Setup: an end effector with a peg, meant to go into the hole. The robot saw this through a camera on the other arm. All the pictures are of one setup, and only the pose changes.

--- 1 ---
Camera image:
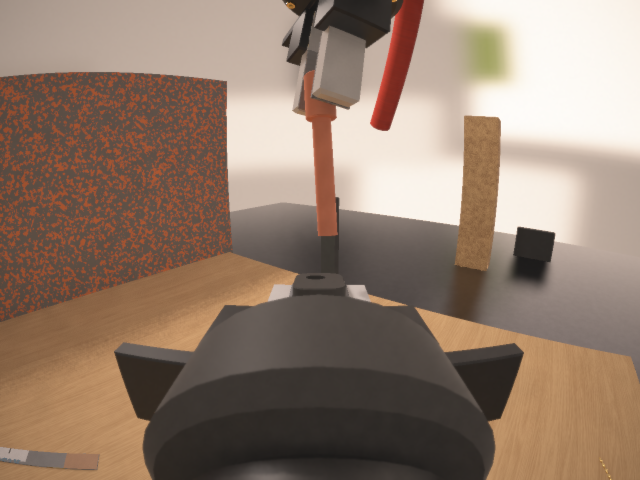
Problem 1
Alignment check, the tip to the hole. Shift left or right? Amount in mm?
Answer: Left, 4.8 mm
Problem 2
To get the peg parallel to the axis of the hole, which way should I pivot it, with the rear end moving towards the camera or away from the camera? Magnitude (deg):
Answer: Away, 1.4 degrees
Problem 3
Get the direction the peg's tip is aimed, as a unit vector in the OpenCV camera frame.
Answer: [0.05, 0.99, 0.10]

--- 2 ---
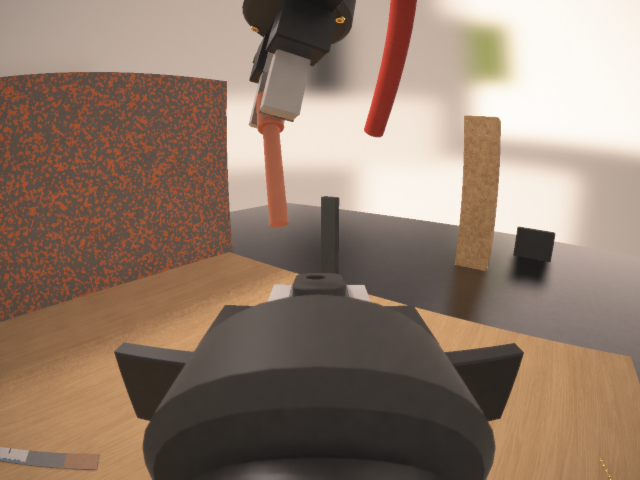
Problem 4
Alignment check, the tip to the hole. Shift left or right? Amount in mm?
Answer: Right, 14.6 mm
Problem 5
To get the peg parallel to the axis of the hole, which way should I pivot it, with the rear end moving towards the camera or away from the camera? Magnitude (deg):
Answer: Towards, 19.8 degrees
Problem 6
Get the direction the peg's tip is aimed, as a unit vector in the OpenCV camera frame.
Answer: [0.13, 0.96, -0.25]

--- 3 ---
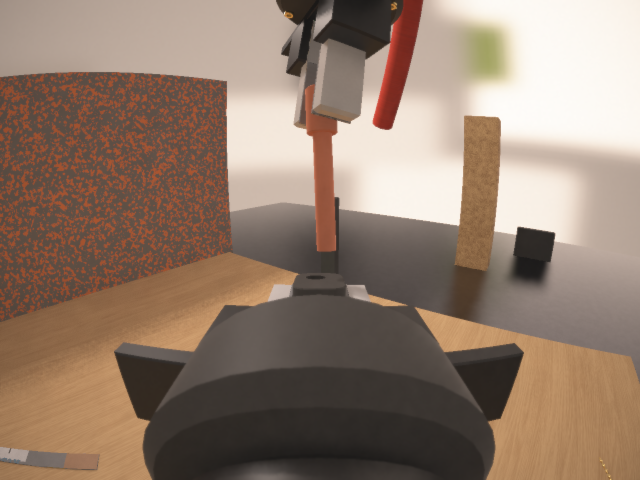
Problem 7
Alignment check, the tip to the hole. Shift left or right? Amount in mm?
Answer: Left, 4.4 mm
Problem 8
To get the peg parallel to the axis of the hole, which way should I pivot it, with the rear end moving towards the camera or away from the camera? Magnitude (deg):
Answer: Away, 0.9 degrees
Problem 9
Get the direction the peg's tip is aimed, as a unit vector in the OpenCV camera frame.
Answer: [0.04, 0.99, 0.09]

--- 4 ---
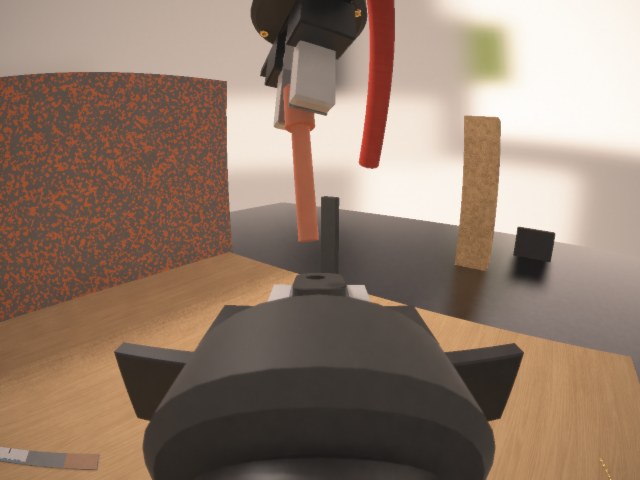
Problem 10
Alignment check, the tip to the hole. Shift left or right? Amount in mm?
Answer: Right, 2.7 mm
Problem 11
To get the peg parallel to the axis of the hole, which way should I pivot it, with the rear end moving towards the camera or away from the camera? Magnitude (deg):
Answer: Towards, 10.4 degrees
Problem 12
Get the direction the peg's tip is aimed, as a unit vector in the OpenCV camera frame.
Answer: [0.08, 0.99, -0.10]

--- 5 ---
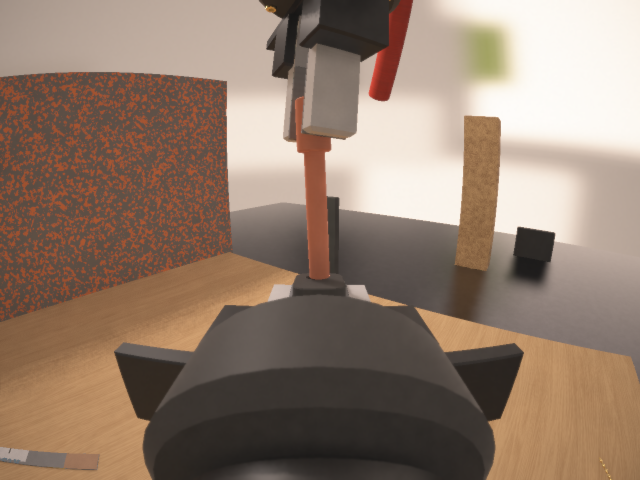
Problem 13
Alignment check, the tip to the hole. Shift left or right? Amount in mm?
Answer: Left, 1.6 mm
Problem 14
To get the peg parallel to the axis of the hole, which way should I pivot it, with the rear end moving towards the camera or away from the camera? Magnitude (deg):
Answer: Away, 6.3 degrees
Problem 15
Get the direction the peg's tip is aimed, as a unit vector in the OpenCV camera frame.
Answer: [0.04, 0.98, 0.19]

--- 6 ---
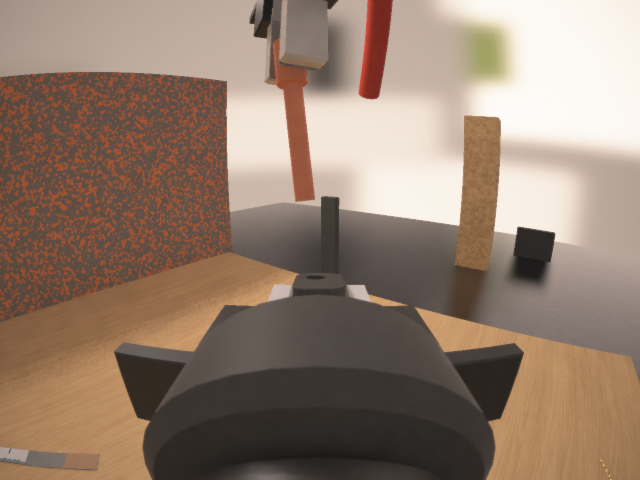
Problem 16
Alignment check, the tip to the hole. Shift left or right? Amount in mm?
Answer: Right, 4.1 mm
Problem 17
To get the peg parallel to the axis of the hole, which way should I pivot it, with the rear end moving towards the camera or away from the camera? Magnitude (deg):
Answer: Away, 3.1 degrees
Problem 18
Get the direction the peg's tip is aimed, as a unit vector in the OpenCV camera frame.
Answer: [0.11, 0.98, 0.13]

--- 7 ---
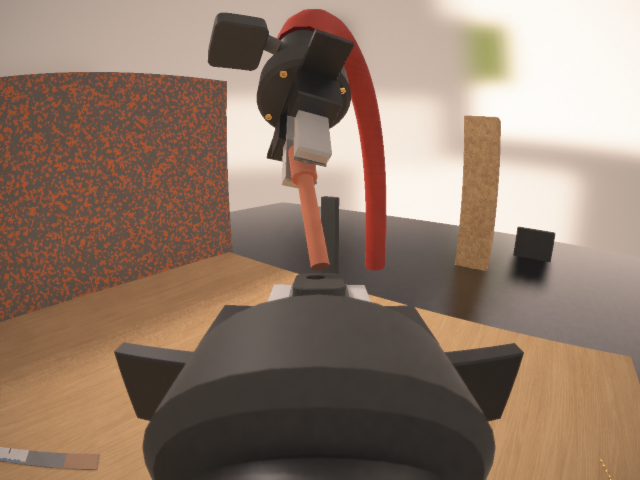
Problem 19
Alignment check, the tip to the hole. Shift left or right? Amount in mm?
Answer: Left, 1.9 mm
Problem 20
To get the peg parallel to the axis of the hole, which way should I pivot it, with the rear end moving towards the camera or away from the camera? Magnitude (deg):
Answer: Towards, 33.5 degrees
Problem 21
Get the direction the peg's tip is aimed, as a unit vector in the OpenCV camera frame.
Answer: [0.16, 0.86, -0.48]
